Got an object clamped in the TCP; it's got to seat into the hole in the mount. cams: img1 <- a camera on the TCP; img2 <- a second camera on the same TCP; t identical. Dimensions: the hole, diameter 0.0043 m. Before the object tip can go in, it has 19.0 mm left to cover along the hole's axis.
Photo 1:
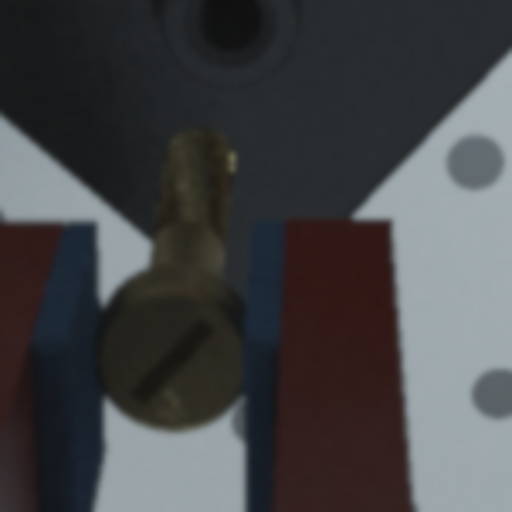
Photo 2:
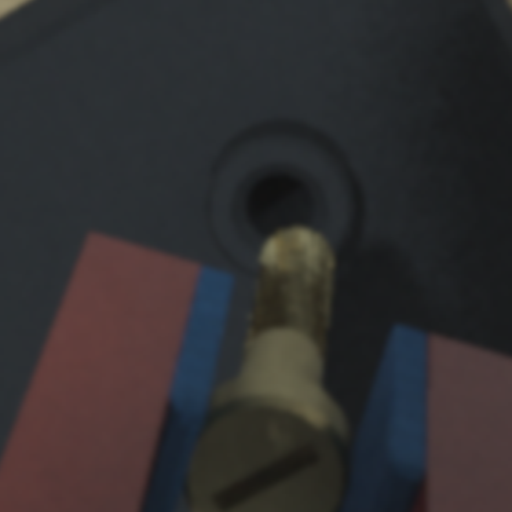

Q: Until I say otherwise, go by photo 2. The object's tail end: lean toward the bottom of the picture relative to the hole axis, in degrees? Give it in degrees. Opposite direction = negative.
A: +2
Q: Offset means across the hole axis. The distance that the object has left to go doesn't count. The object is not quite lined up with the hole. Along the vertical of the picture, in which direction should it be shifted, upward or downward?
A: Downward
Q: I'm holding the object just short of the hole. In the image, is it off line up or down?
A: up
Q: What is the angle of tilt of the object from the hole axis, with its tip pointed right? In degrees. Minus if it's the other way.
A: 0
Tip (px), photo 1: (200, 158)
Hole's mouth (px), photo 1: (229, 22)
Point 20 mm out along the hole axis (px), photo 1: (219, 120)
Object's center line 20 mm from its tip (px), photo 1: (184, 276)
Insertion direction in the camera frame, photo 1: [0.04, -0.46, 0.89]
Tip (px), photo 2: (298, 261)
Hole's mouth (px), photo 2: (279, 210)
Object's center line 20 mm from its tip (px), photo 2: (279, 387)
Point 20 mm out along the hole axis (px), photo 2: (263, 304)
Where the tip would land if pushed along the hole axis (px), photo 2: (309, 176)
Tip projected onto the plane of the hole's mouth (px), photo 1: (212, 62)
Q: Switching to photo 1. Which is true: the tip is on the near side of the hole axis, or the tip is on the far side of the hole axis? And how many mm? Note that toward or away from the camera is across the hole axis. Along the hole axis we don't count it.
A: Far side, 2.7 mm
